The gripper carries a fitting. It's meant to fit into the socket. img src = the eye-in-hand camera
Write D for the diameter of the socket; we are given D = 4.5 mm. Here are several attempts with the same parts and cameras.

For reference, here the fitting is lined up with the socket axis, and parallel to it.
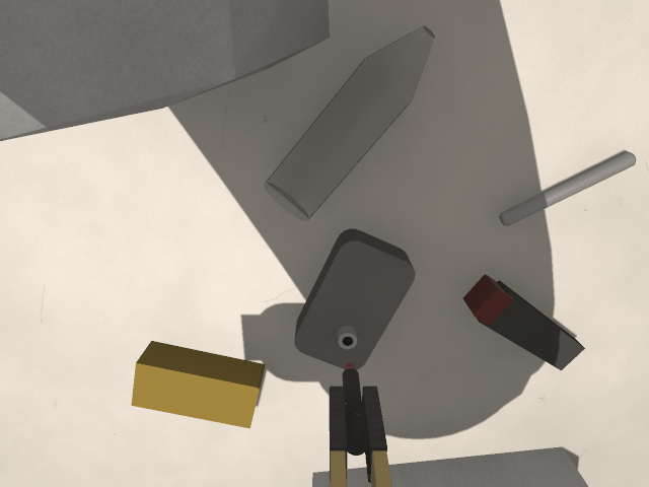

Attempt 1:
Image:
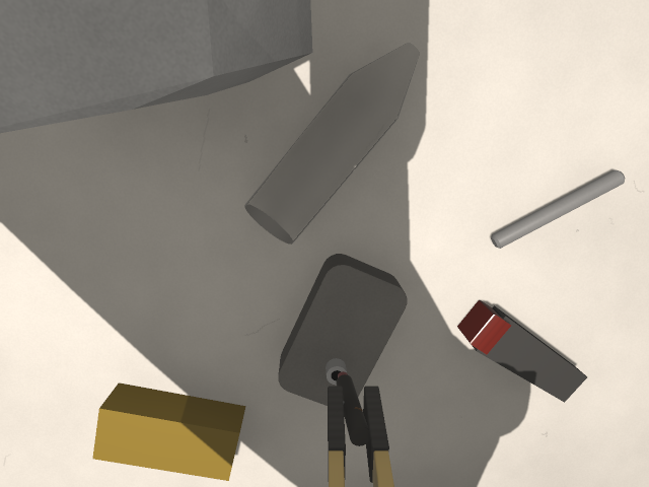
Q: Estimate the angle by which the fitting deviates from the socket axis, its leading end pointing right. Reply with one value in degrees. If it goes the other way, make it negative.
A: -3.6
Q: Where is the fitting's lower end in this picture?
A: [342, 376]

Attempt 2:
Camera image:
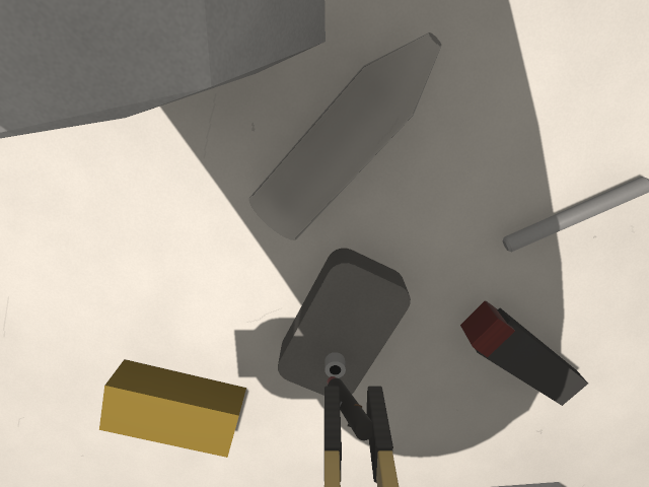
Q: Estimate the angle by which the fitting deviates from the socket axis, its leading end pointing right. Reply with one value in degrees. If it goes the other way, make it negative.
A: -14.5
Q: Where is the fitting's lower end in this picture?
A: [332, 381]
